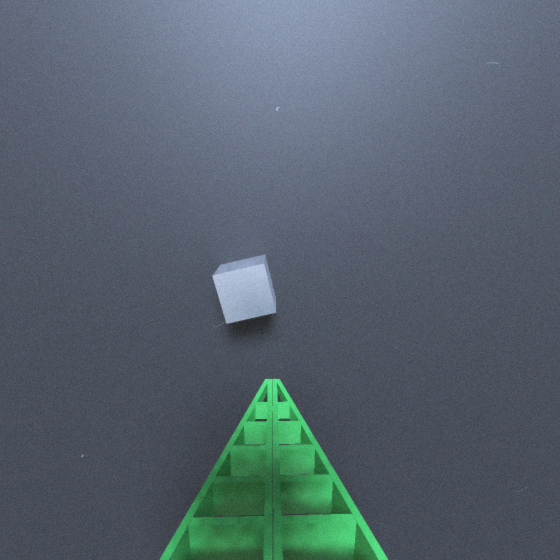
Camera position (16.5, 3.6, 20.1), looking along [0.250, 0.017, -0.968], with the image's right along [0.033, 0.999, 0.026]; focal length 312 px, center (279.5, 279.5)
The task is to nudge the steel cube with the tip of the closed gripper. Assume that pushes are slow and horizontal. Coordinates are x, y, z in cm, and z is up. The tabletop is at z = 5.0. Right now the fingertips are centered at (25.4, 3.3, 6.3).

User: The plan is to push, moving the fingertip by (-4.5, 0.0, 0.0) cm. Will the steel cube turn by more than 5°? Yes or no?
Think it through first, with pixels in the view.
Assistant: The push goes from (272, 382) to (268, 296).
In the view, it goes mostly up.
The center of mass is at (246, 287).
The push's line passes right of the center of mass.
Pushing up, right of the center of mass, turns it counterclockwise.
Answer: Yes
